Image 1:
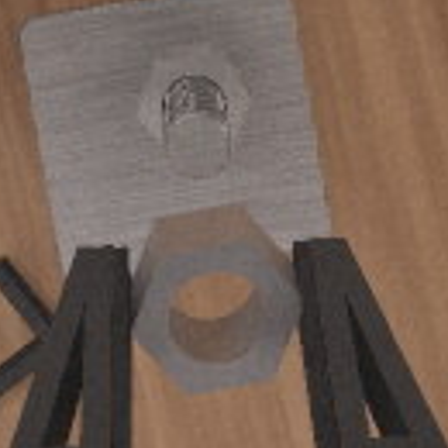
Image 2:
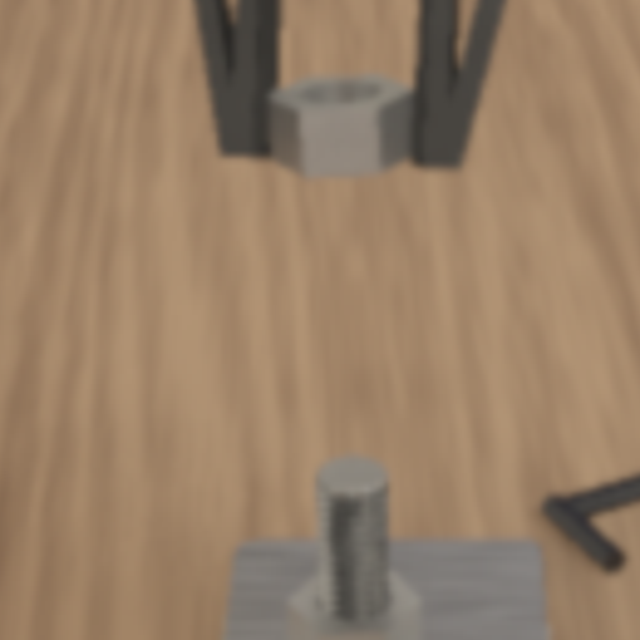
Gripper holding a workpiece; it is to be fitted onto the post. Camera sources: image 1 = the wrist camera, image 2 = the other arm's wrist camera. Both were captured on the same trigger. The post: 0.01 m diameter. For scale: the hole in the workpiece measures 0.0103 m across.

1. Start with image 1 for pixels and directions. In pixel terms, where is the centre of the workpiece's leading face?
(209, 275)
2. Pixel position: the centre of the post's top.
(197, 147)
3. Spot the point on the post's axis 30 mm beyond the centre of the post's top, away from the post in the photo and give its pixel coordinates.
(204, 223)
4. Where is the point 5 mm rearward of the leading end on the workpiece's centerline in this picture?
(214, 300)
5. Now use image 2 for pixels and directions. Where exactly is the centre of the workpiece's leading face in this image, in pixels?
(345, 158)
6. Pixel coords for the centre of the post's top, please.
(351, 473)
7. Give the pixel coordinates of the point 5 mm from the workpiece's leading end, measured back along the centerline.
(342, 119)
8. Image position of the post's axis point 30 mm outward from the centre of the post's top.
(347, 272)
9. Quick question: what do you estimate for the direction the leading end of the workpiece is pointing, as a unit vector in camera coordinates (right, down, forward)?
[0.03, 0.93, 0.38]
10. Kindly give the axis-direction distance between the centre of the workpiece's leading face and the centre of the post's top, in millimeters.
45.8
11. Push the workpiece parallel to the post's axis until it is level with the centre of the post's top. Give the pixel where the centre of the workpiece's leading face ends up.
(351, 473)
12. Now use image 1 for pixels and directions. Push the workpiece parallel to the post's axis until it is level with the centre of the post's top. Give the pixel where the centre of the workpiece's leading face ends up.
(197, 146)
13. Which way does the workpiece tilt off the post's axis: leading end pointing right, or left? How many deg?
4° left
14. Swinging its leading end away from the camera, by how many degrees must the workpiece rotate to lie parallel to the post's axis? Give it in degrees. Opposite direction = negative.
7
